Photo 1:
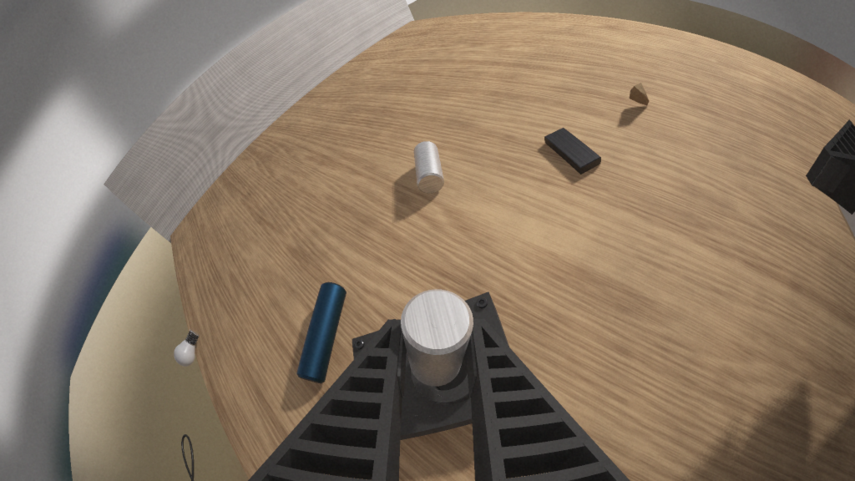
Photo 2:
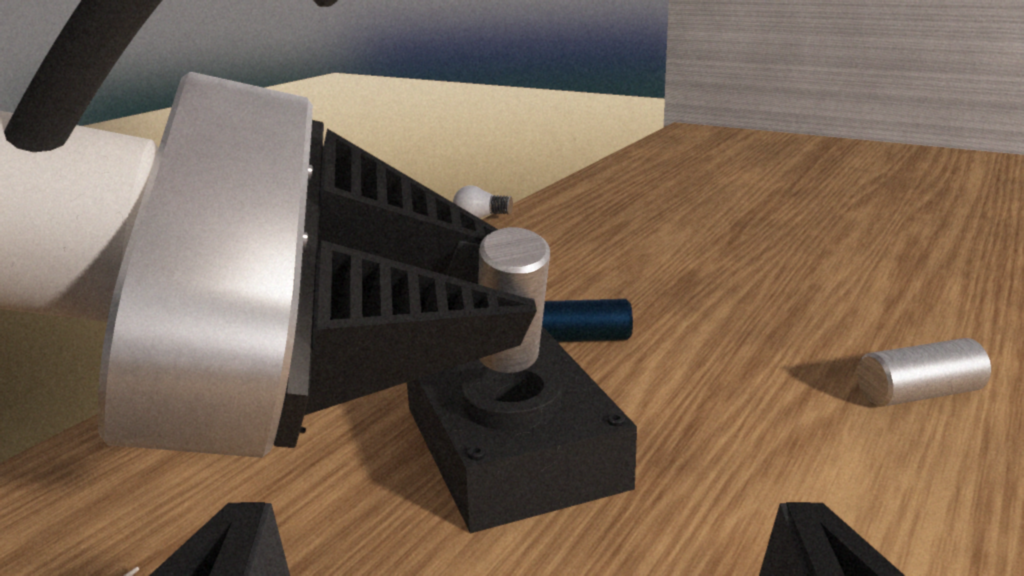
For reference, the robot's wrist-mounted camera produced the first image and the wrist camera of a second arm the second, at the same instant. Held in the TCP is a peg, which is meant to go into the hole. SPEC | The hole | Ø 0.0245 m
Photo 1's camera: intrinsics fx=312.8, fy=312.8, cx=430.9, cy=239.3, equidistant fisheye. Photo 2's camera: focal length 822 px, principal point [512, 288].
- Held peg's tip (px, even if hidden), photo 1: [435, 362]
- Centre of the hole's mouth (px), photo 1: [444, 366]
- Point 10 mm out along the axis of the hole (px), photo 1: [438, 362]
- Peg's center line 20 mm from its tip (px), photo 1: [435, 349]
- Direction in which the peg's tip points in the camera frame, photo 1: [0.00, 0.62, 0.78]
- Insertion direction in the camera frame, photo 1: [0.33, 0.56, 0.76]
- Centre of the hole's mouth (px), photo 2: [511, 385]
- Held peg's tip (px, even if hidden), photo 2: [507, 351]
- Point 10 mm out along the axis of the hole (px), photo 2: [510, 361]
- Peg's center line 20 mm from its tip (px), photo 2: [510, 312]
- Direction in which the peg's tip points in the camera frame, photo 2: [-0.06, 0.74, 0.67]
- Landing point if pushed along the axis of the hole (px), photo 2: [508, 385]
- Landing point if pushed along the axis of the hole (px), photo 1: [444, 368]
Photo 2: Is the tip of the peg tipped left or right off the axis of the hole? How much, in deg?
5° left
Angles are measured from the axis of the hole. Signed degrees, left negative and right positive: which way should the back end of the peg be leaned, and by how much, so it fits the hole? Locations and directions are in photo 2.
-5°
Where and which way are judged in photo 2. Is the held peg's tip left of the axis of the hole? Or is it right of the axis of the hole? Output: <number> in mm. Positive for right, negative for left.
-1
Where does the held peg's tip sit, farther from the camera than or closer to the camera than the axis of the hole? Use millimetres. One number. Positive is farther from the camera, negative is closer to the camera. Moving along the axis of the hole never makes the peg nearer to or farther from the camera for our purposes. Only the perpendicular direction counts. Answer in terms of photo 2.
0
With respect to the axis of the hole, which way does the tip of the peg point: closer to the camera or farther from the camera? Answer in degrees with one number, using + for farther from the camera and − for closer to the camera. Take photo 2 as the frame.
+19
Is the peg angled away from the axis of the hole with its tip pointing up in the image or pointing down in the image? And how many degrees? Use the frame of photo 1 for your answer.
2° down
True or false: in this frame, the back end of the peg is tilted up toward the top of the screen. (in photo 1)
True
